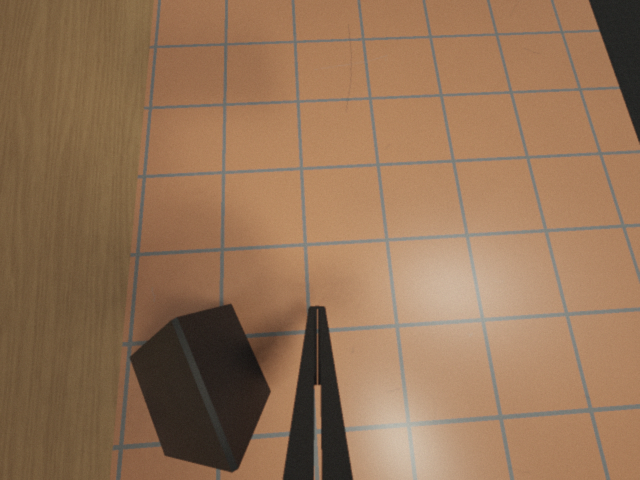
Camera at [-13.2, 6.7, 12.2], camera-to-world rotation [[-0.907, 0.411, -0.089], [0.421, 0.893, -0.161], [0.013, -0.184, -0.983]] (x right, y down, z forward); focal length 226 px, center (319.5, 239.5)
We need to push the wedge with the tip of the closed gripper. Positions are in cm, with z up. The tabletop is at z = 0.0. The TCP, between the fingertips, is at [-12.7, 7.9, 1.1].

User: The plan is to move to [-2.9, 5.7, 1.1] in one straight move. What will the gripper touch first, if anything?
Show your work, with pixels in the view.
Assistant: Path of the gripper's tip: [317, 310] to [99, 361]
Height above the table: 1.1 cm to 1.1 cm
After 1.8 cm, a finger hits the wedge at [233, 459].
Answer: The wedge

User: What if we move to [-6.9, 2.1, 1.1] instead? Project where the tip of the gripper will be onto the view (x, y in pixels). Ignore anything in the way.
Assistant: [160, 251]
